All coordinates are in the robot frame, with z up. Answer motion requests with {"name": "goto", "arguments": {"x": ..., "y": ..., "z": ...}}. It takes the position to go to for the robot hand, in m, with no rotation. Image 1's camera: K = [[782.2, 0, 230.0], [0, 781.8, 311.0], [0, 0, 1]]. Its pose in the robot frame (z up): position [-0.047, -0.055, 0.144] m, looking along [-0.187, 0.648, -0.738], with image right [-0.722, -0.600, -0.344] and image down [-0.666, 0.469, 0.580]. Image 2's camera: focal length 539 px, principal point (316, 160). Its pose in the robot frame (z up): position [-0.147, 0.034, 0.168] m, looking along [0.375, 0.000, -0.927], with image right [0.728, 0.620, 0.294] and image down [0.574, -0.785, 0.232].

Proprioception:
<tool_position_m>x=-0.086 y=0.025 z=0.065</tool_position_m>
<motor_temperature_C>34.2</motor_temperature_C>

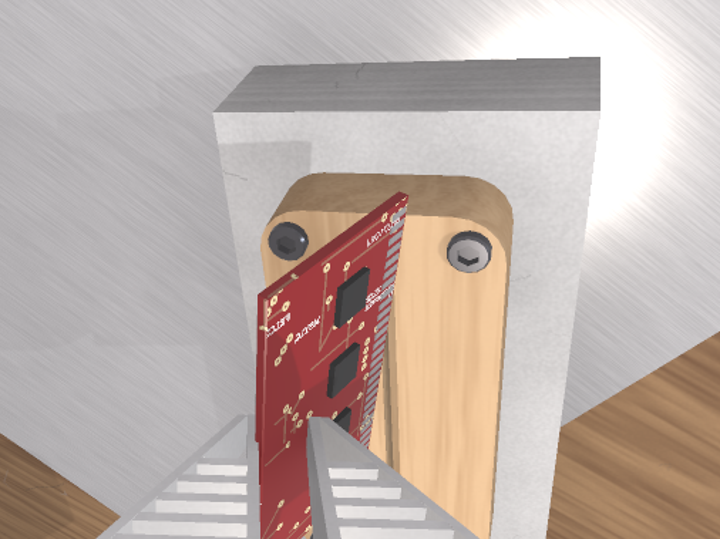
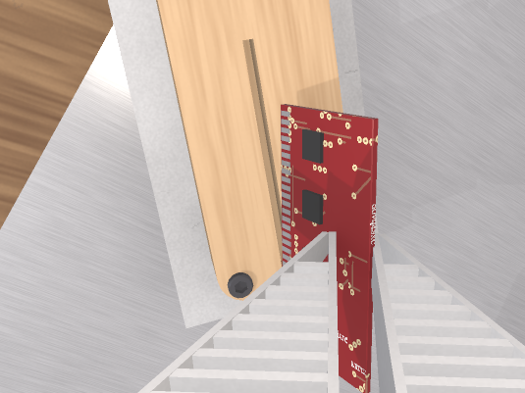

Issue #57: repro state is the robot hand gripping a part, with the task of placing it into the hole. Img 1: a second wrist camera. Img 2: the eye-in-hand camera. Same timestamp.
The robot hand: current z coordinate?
0.065
